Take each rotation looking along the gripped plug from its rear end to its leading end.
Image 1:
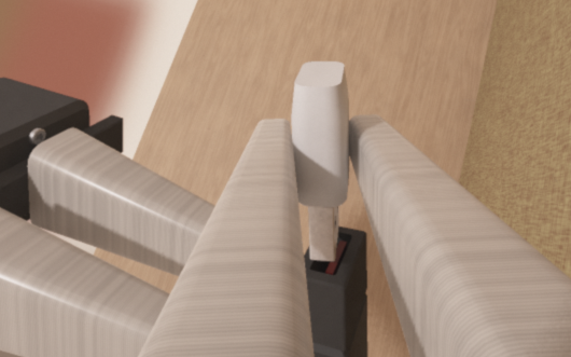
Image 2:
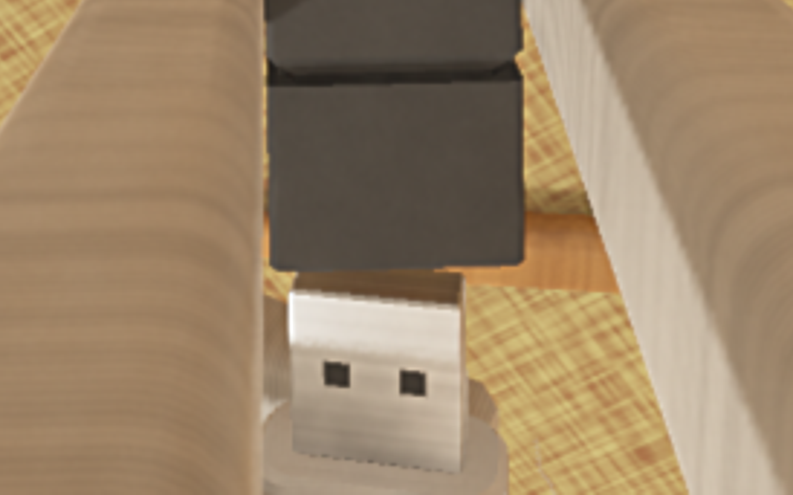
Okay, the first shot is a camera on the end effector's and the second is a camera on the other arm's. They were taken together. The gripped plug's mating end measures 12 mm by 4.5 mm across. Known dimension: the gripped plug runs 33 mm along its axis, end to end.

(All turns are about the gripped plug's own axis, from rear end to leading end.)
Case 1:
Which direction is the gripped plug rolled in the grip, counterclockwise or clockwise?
clockwise
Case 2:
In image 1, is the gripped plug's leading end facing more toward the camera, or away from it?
away
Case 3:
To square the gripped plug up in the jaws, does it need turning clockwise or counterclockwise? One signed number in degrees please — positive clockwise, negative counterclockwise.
-11
